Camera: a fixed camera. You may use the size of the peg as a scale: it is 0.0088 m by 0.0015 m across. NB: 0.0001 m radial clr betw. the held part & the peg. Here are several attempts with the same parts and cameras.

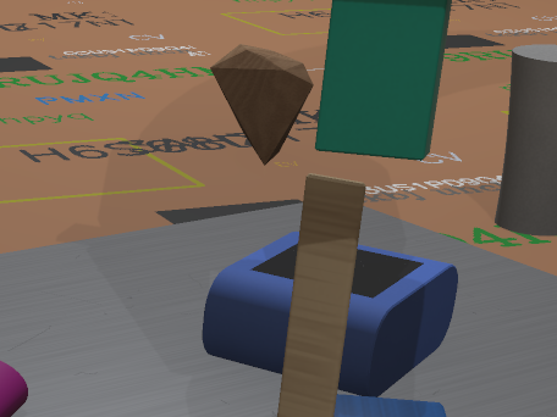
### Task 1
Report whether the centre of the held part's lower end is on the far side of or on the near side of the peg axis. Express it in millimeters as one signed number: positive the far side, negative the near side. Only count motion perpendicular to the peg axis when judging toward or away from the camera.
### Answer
-7.1
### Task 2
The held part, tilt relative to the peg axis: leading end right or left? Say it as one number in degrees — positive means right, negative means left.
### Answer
0
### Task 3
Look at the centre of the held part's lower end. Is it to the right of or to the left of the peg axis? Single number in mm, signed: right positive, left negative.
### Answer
4.3
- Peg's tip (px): [336, 178]
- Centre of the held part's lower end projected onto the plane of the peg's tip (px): [366, 194]

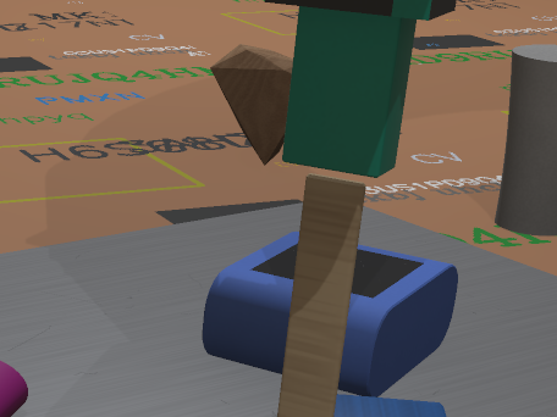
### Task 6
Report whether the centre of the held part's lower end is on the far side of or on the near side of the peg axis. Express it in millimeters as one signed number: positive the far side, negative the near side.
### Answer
0.0
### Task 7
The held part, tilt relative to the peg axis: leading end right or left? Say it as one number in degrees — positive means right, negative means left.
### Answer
0
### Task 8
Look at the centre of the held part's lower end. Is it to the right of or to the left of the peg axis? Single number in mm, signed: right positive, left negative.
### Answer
0.0
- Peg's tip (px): [336, 178]
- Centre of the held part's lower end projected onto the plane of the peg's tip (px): [336, 178]

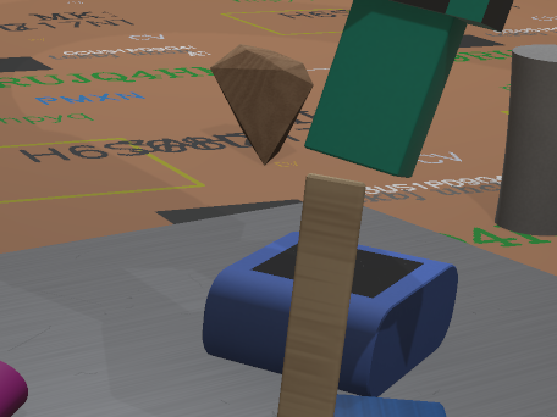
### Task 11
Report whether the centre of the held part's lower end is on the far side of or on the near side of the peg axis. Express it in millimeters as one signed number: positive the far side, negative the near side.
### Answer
0.8
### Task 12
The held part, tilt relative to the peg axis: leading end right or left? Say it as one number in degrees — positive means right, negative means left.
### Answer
-12
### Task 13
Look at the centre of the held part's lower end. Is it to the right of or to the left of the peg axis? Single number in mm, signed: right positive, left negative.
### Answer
2.6
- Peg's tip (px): [336, 178]
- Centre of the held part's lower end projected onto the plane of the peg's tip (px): [354, 178]

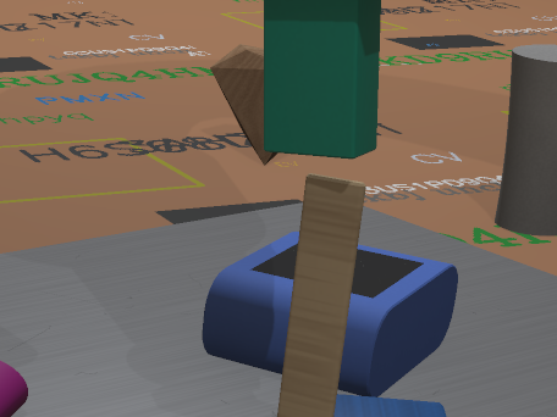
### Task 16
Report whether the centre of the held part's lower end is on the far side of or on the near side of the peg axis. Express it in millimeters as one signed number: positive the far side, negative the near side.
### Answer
1.2
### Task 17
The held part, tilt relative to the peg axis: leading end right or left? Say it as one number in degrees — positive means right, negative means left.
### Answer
6
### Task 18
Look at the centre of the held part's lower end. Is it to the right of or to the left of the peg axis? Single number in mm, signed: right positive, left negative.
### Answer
-2.8
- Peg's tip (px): [336, 178]
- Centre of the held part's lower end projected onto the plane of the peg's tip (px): [316, 174]

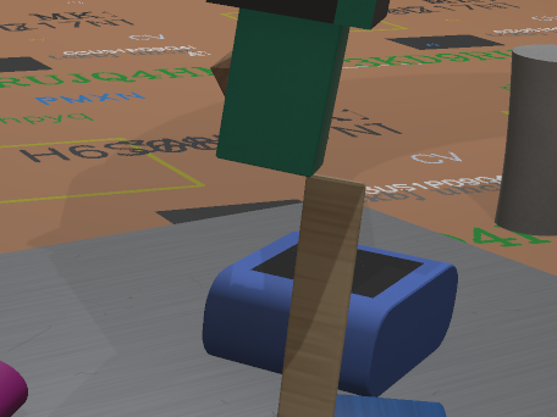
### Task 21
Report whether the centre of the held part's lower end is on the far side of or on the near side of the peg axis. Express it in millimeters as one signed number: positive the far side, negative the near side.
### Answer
3.4
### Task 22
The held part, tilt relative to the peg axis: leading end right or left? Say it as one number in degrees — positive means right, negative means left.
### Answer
-4
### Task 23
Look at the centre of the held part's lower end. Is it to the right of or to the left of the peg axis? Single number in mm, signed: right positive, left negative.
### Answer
-9.6
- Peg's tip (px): [336, 178]
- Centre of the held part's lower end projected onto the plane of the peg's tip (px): [268, 167]

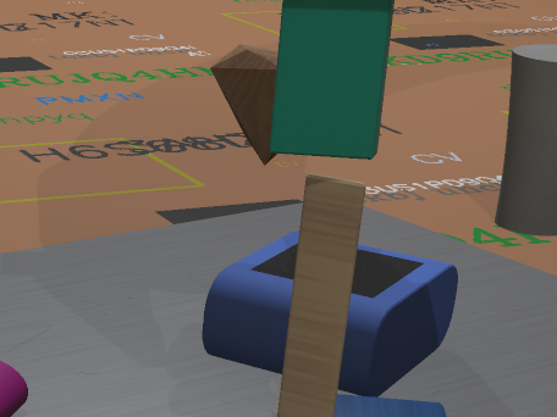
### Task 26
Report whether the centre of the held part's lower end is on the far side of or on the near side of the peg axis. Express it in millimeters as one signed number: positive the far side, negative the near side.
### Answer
0.5
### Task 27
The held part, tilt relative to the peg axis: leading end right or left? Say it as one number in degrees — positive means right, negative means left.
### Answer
1
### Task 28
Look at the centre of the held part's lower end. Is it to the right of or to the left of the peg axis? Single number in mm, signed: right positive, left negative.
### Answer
-2.2
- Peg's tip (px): [336, 178]
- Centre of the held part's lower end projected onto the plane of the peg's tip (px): [320, 176]

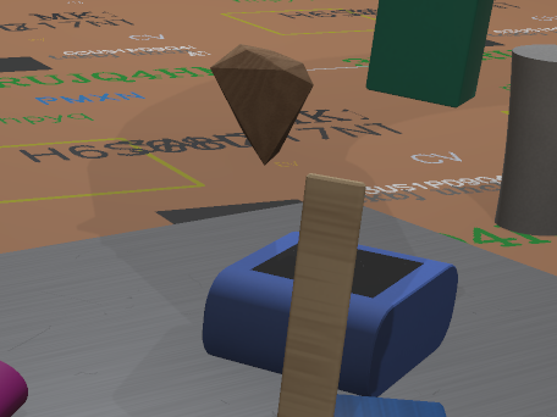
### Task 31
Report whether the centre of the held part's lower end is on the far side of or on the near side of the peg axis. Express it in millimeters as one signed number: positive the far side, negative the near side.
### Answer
16.5
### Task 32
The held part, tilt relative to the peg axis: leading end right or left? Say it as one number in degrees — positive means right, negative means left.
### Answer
-1
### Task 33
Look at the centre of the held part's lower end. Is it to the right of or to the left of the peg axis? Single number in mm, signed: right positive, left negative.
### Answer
9.9
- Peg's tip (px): [336, 178]
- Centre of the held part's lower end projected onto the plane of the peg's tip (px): [410, 156]

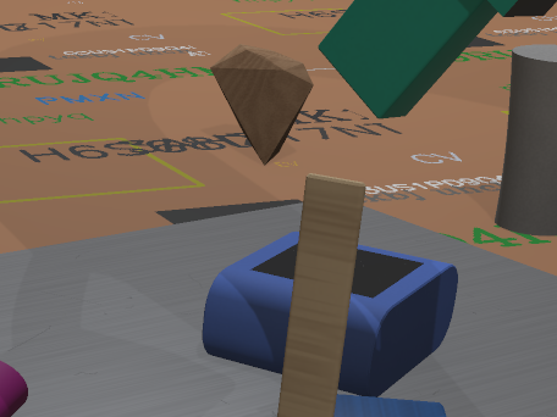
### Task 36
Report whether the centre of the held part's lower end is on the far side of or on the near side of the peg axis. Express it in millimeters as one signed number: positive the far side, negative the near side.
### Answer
2.4
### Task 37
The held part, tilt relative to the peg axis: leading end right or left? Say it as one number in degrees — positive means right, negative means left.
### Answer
-31
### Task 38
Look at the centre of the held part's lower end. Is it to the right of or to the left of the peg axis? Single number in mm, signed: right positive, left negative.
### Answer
1.6
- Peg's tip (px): [336, 178]
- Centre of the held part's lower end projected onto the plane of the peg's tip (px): [348, 174]
